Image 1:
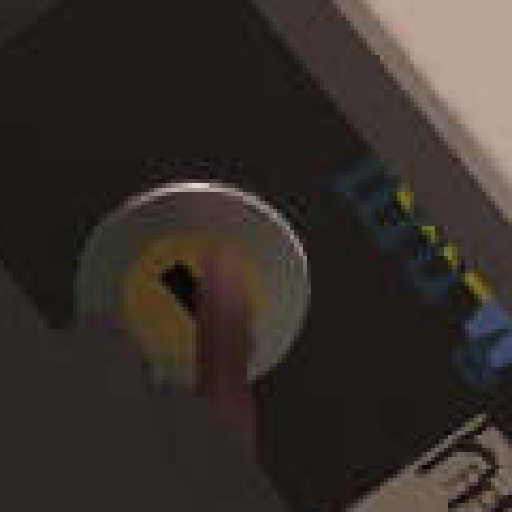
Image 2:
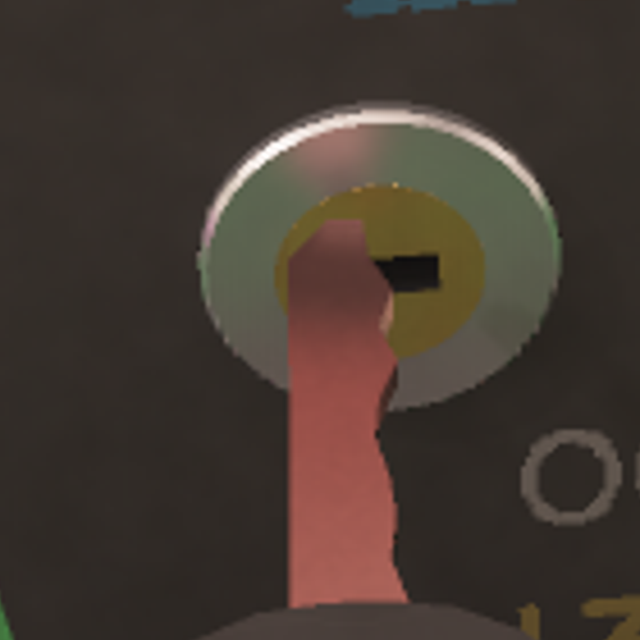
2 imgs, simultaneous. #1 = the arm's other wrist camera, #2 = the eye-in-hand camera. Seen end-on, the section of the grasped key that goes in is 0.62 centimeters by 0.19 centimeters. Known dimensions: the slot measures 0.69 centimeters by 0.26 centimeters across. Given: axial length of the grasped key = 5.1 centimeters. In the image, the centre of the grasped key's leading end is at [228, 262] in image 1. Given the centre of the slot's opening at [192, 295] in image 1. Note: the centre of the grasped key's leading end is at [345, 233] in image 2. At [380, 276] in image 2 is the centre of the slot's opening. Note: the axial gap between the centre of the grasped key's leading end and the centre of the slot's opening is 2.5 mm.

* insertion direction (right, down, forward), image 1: [-0.09, -0.24, 0.97]
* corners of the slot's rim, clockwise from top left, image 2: [318, 263], [438, 252], [440, 289], [323, 299]

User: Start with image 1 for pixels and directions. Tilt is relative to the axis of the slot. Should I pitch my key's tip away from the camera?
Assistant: Yes.

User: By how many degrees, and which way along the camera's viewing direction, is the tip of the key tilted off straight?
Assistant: 3° toward the camera
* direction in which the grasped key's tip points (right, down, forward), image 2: [-0.01, -0.83, 0.55]
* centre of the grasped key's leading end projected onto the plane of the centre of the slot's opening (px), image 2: [344, 206]
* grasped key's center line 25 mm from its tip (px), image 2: [356, 586]
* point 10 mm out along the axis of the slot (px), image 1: [200, 353]
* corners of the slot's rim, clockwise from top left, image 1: [157, 276], [180, 259], [228, 314], [205, 331]

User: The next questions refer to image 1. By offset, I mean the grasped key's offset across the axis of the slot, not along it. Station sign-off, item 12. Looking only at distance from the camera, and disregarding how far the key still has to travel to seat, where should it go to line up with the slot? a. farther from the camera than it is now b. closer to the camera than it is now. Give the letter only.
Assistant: a

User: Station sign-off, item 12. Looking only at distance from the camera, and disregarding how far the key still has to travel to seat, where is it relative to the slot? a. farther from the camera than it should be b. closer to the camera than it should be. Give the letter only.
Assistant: b

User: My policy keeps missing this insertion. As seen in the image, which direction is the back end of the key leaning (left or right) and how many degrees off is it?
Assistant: Left, 5 degrees

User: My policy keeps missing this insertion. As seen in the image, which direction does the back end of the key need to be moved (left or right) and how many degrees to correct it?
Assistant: Right, 5 degrees

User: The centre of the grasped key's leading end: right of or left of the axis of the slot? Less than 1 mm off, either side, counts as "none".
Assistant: right

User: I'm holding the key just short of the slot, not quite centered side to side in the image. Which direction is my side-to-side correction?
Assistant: Leftward.
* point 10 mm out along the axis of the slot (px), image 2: [385, 389]
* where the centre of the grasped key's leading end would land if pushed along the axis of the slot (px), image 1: [226, 249]

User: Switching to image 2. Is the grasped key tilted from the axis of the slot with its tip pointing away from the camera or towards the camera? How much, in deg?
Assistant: towards, 6°

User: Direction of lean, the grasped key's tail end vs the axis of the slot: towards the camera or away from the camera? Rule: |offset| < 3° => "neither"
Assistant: away

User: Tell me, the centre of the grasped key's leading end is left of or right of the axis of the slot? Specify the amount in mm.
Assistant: left, 1.9 mm

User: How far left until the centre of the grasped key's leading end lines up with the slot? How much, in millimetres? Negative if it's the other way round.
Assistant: -1.9
